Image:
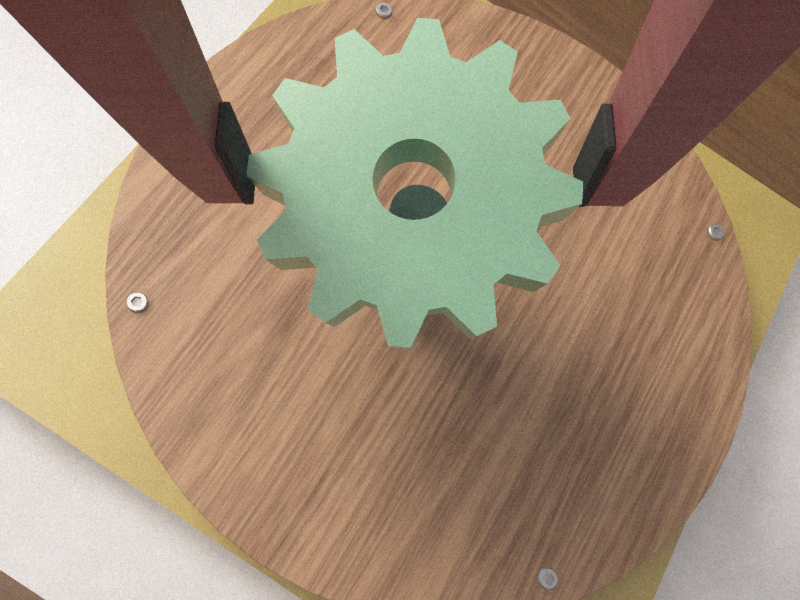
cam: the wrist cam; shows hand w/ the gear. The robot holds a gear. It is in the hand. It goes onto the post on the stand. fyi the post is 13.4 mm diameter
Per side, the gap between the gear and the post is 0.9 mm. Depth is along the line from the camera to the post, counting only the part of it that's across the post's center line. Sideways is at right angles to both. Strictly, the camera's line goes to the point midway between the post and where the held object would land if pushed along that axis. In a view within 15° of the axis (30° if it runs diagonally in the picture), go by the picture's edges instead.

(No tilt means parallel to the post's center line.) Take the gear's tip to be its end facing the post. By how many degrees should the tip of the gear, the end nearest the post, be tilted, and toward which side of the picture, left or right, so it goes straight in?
5.6° to the left
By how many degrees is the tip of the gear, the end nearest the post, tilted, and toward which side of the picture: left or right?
5.6° to the right
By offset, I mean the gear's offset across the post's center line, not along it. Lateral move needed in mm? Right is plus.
2.6 mm
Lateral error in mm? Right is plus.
-2.6 mm
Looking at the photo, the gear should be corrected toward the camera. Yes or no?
No
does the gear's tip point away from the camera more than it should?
yes
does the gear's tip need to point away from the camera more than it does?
no
